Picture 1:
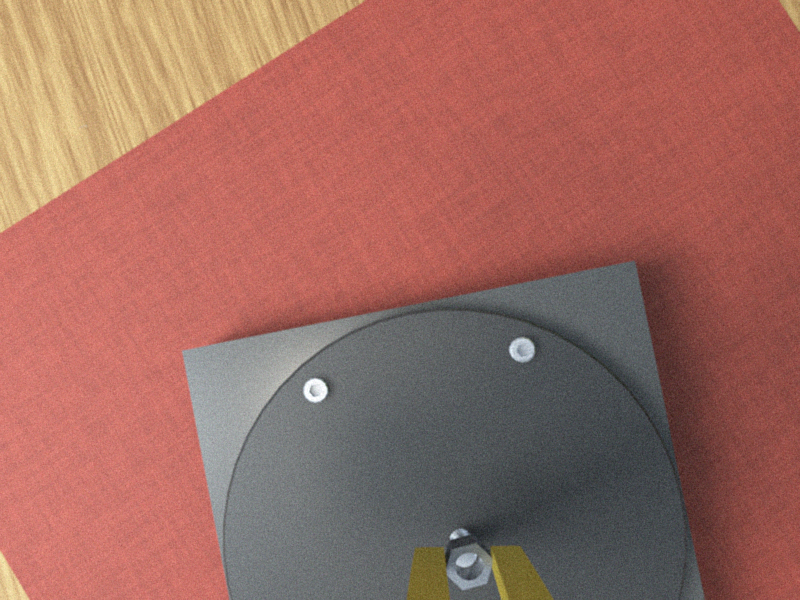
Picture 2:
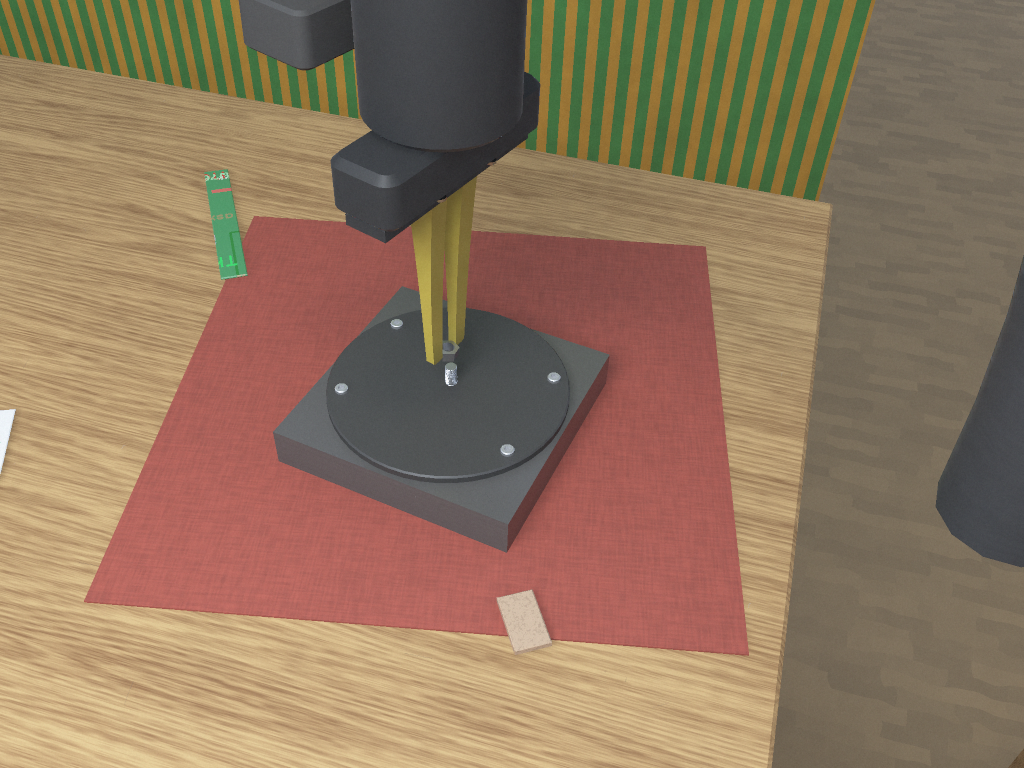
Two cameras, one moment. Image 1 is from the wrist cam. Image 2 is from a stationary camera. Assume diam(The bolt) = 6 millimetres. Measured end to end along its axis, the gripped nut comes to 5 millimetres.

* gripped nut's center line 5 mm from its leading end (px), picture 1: [469, 566]
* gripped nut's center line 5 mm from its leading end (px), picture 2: [448, 347]
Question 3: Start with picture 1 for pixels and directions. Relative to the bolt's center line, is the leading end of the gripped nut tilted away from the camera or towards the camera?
towards
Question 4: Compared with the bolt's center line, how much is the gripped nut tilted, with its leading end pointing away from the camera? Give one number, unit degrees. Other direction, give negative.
-6
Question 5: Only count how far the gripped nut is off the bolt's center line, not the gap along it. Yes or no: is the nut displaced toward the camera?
Yes
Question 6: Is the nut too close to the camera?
Yes.
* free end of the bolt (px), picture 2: [450, 366]
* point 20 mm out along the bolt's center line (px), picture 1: [471, 592]
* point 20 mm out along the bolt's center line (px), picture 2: [450, 335]
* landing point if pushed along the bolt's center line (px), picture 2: [447, 364]
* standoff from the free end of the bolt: 6.3 mm
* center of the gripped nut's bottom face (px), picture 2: [447, 354]
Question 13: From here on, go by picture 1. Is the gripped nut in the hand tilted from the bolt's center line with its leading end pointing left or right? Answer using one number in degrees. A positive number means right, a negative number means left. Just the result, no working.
-3
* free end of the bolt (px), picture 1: [464, 555]
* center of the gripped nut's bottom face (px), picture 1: [465, 555]
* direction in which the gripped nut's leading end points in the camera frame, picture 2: [-0.14, 0.71, 0.69]
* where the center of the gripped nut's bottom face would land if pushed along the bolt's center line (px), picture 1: [463, 545]
